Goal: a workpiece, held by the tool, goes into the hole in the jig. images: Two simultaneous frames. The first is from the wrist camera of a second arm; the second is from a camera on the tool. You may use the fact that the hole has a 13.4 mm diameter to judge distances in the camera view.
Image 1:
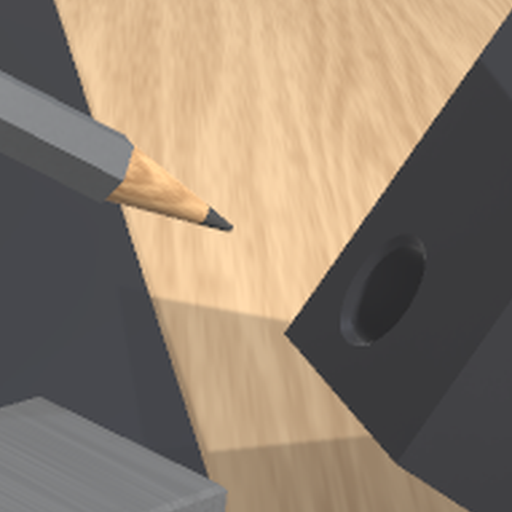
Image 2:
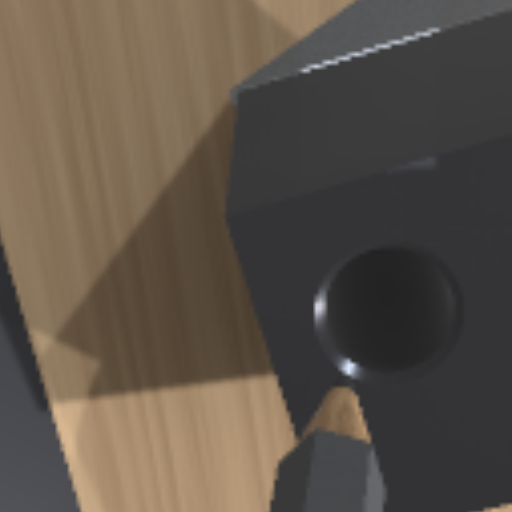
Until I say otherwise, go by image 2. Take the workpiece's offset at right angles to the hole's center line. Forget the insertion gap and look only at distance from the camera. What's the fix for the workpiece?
Move it away from the camera.
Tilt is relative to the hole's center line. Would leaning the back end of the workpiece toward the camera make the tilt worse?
No
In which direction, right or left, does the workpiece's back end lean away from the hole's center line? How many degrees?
5 deg left
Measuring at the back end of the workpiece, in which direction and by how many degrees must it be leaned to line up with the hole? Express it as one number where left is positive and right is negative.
-5°
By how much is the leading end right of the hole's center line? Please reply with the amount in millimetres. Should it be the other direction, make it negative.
-5
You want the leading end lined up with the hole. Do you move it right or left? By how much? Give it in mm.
5 mm right
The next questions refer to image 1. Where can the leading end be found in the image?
(231, 229)
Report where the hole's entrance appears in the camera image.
(382, 289)
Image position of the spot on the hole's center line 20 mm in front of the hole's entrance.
(256, 204)
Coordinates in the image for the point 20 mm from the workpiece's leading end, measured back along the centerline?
(94, 159)
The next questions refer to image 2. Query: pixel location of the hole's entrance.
(389, 315)
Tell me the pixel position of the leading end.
(344, 377)
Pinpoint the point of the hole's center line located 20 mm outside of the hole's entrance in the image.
(400, 397)
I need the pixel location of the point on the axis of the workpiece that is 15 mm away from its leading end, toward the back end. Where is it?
(333, 461)
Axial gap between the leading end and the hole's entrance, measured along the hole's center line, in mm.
20 mm
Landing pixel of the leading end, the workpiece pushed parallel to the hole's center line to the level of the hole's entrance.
(339, 299)
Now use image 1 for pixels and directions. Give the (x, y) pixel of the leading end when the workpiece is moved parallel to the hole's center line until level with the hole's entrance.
(352, 310)
